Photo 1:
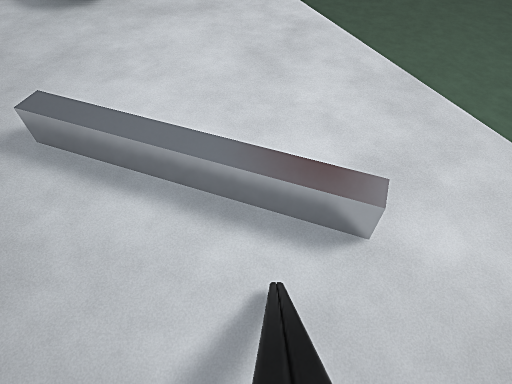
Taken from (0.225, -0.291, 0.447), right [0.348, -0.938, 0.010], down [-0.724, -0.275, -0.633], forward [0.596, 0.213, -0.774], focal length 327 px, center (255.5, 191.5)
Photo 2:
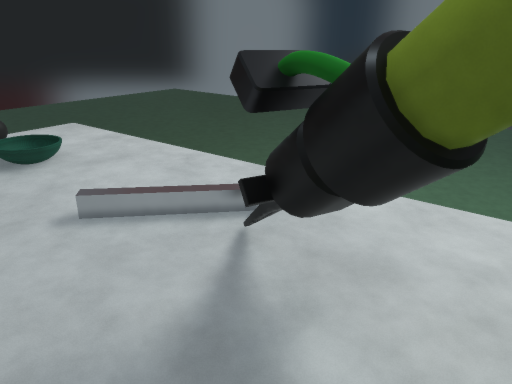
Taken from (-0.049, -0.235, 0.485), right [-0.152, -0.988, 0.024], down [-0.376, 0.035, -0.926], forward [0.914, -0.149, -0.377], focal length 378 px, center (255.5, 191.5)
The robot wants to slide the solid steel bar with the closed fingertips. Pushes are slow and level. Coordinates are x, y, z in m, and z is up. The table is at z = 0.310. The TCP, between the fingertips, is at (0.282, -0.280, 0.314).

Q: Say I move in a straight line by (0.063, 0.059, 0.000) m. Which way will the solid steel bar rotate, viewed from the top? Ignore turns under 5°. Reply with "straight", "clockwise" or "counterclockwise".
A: counterclockwise
